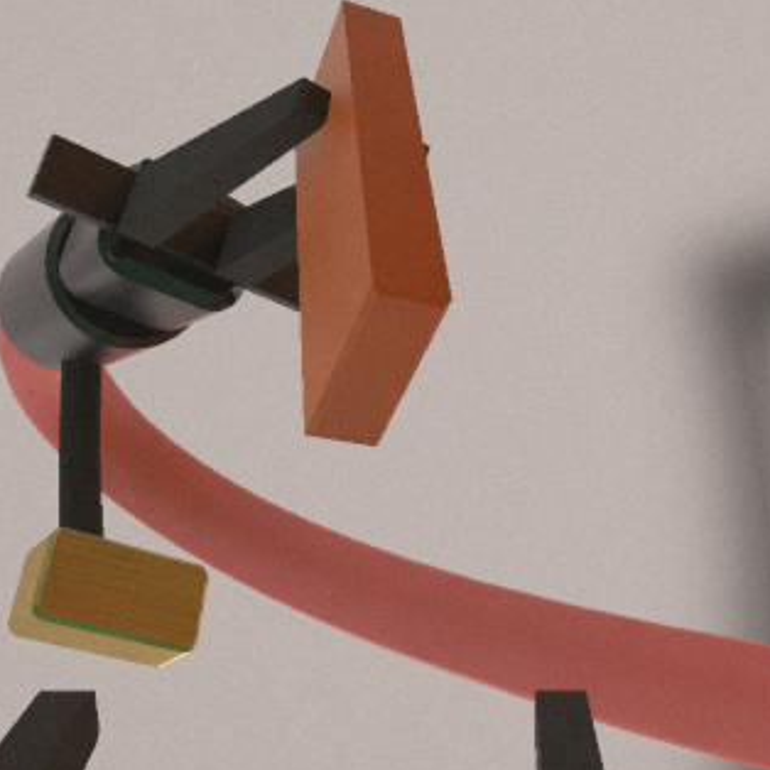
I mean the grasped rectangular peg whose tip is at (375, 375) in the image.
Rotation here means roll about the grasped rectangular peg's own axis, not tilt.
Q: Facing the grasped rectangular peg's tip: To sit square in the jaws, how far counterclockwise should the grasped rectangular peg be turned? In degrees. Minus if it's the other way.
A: -14

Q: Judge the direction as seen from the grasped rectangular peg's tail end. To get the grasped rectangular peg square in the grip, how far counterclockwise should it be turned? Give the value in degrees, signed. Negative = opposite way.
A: 14
